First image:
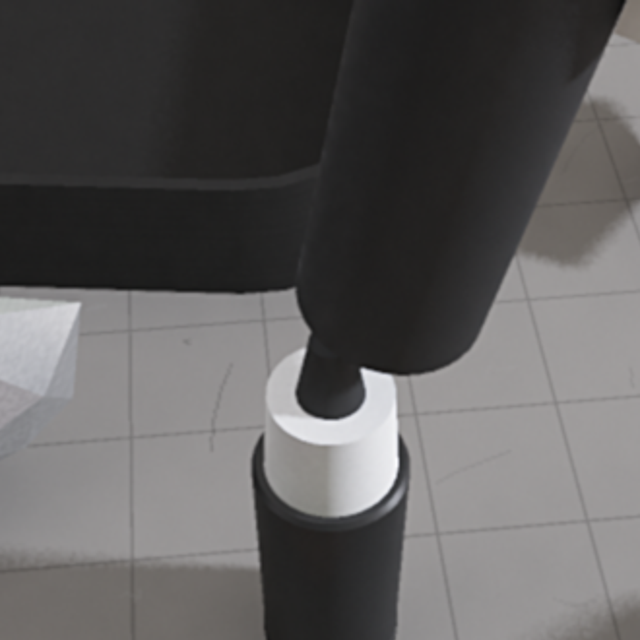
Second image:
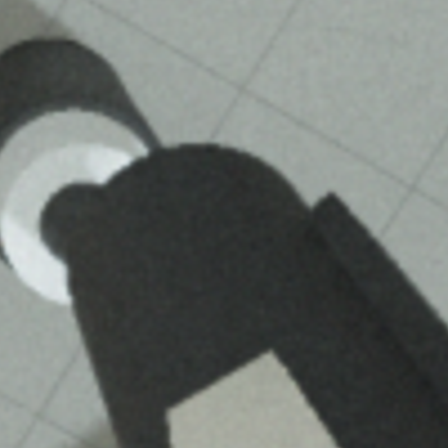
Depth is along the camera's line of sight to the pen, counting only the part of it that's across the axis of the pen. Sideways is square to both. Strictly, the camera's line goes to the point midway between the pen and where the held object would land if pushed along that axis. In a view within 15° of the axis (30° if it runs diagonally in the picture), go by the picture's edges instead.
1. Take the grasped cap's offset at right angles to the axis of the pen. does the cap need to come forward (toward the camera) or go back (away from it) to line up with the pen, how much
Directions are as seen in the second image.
forward, 3.3 mm

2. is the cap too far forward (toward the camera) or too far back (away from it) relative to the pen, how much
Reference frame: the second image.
too far back, 3.3 mm

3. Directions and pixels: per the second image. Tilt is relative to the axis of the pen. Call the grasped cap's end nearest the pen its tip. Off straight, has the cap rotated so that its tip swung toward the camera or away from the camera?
Toward the camera

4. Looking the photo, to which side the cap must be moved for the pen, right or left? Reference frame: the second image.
Left

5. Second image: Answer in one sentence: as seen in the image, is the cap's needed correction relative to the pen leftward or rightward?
Its needed correction is leftward.
